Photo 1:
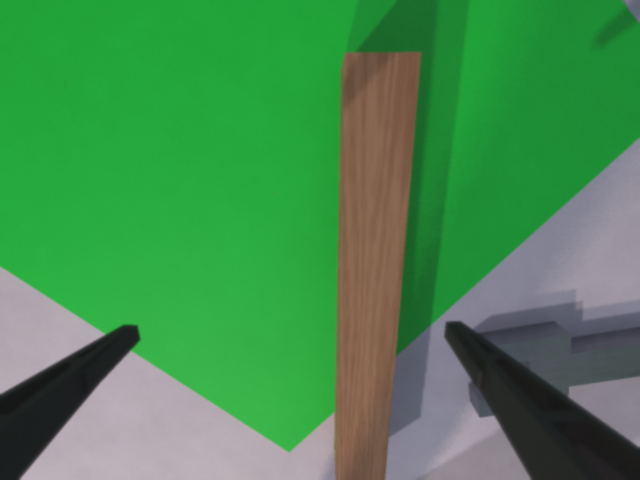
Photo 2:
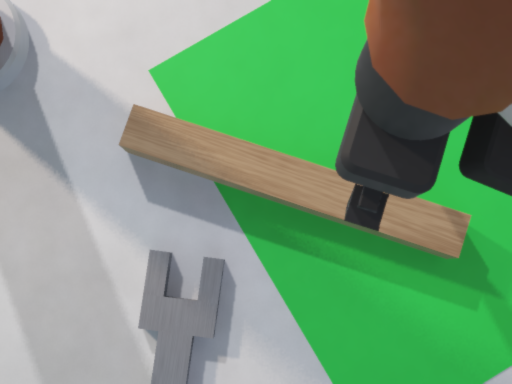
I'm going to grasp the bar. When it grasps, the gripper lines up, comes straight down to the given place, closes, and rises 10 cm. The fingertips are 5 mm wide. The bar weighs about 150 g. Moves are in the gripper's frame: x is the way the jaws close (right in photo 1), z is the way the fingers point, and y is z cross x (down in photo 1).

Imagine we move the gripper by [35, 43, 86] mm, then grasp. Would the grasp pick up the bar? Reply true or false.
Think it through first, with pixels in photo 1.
Open fingertips: [291, 310] and [441, 308]
Their height above the table: 10 mm
Way in: clear.
The fingers overlap it by 21 mm from their tips.
Width at the pads: 30 mm
Once gripped, the pads press on it head-on.
Weight: about 150 g
Center of mass: [365, 306], 6 mm horizontally from the middle of where it's gripped
The pads can hold that.
Answer: true
